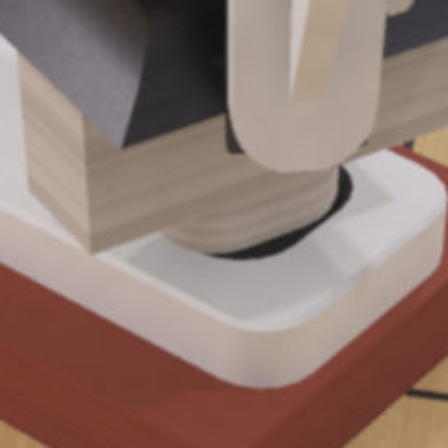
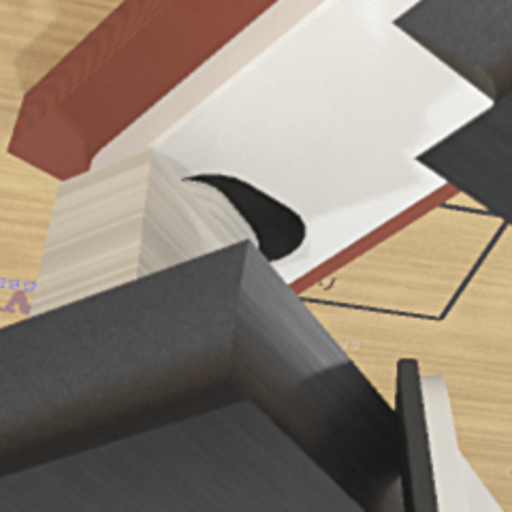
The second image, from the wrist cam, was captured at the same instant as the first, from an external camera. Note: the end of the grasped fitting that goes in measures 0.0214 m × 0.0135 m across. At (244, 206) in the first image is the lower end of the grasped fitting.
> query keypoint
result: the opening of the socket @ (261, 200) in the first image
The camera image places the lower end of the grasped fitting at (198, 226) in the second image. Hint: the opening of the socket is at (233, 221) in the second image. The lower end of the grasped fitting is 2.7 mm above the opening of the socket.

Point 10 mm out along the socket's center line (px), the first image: (263, 124)
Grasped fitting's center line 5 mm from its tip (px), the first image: (244, 168)
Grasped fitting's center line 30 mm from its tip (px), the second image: (186, 433)
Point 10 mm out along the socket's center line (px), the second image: (231, 279)
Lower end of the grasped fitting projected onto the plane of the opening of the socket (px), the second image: (199, 211)
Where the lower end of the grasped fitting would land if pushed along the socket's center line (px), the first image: (243, 227)

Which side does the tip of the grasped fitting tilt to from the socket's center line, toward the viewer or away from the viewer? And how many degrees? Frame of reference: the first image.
Toward, 1 degree

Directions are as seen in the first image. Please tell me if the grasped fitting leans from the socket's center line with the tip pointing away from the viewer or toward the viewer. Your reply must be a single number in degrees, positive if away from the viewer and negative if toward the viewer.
-1

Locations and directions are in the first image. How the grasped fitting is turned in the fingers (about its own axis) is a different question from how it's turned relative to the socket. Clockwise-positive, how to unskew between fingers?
+24°

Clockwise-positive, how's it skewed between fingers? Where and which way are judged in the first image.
-24°

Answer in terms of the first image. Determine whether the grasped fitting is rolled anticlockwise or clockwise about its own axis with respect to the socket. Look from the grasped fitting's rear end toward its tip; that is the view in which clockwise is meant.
Clockwise

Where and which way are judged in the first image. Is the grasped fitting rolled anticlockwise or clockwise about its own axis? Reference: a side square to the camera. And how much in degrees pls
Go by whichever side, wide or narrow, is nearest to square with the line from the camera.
Anticlockwise, 32 degrees

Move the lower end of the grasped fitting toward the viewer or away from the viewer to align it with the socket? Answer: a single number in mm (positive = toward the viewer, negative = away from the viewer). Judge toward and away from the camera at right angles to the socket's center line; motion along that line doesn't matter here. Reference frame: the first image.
-5

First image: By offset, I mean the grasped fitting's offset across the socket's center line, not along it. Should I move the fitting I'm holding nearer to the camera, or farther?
I should move it farther.

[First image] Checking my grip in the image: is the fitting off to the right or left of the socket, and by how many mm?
Left, 2 mm

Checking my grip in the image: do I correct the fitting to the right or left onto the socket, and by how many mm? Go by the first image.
Right, 2 mm

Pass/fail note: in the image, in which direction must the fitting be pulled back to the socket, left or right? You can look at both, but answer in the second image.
Right

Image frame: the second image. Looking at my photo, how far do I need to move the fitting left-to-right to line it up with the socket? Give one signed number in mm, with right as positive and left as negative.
+5 mm

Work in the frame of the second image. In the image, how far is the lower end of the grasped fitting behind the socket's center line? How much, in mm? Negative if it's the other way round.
-2

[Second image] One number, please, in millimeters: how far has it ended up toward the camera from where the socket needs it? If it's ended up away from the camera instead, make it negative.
+2 mm
